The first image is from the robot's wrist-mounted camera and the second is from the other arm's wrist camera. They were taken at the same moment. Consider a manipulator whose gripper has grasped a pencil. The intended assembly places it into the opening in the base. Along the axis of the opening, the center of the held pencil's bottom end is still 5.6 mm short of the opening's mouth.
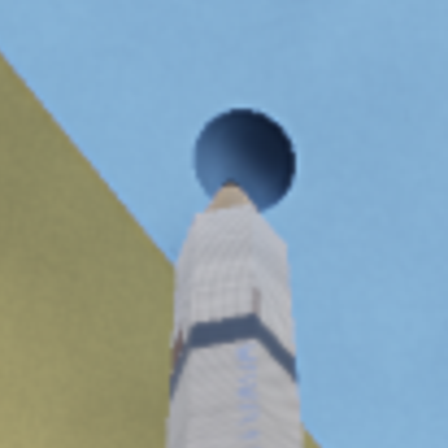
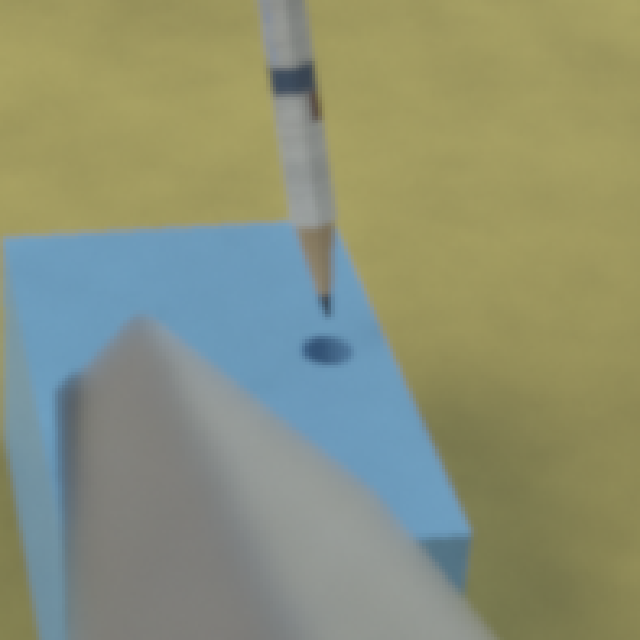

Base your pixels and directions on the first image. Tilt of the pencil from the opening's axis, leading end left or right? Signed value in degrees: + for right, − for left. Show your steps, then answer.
Leading end at (230, 184)
30 mm back along its center line: (232, 336)
If it were straight, that would be at (87, 284)
The difference has a component of 136.7 px right
At about 16.22 px/mm, that's 136.7 / 16.22 = 8.4 mm
Its tail end leans asin(8.4 / 30) = 16° that way, so its leading end points left
So: -16

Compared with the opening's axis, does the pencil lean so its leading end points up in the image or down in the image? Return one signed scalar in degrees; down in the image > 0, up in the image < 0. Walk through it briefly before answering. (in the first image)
Leading end at (230, 184)
30 mm back along its center line: (232, 336)
If it were straight, that would be at (87, 284)
The difference has a component of 48.8 px down in the image
At about 16.42 px/mm, that's 48.8 / 16.42 = 3.0 mm
Its tail end leans asin(3.0 / 30) = 6° that way, so its leading end points up in the image
So: -6

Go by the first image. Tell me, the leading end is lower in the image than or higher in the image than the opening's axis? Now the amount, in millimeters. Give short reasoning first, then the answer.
Leading end at (230, 184), opening at (244, 161)
Gap along the axis ≈ 5.6 mm
Pushed straight in, it lands at (252, 169)
Its miss has a component of 7.2 px down in the image
Scale that way ≈ 13.51 px/mm
Offset = 7.2 / 13.51 = 0.5 mm
So: lower, 0.5 mm
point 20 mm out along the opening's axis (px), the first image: (159, 219)
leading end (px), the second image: (328, 316)
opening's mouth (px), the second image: (327, 350)
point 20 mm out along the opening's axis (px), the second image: (337, 236)
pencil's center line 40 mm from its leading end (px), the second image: (289, 57)
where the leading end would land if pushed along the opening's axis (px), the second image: (325, 347)
